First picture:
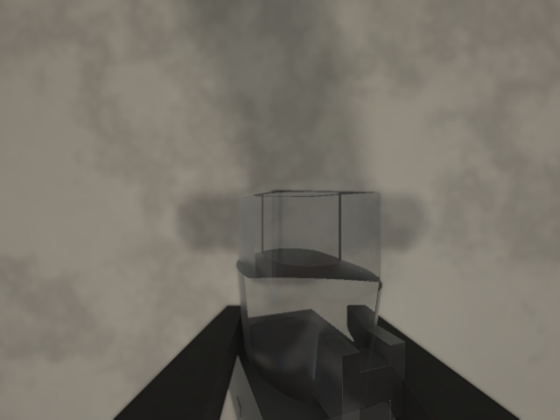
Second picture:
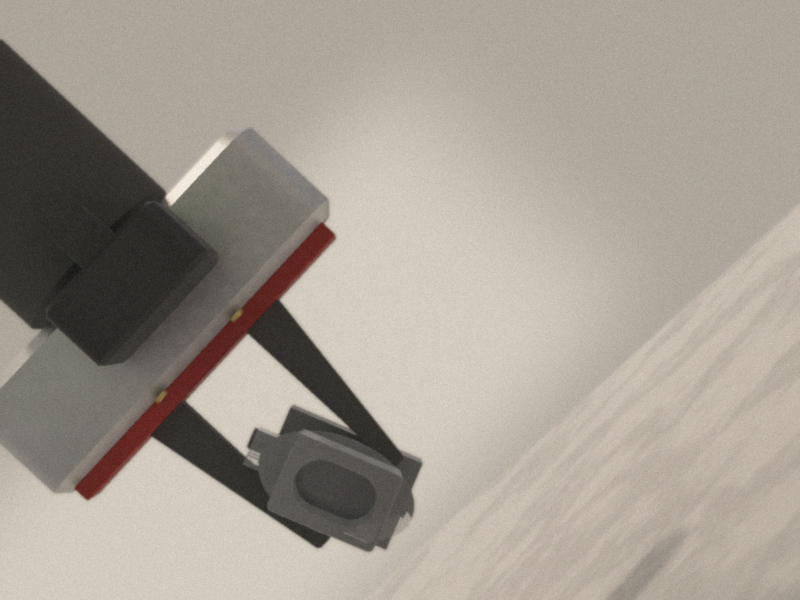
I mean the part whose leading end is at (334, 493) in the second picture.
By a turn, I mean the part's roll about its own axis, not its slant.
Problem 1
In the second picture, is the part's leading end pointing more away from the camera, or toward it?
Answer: toward
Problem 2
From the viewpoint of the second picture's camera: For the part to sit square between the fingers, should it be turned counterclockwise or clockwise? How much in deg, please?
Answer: clockwise, 20 degrees
